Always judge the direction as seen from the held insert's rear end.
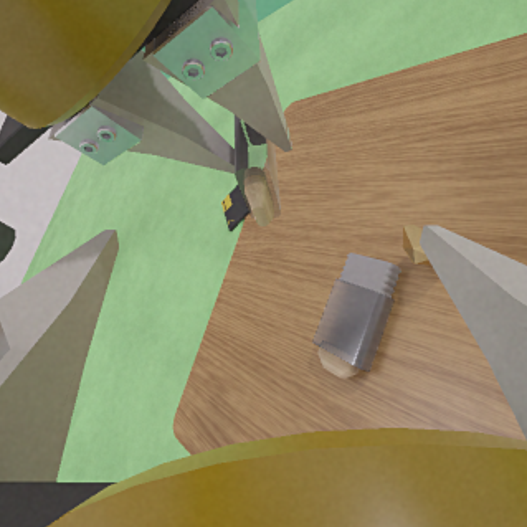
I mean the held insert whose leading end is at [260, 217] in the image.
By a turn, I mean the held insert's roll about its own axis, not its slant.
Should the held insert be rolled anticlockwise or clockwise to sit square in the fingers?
Clockwise
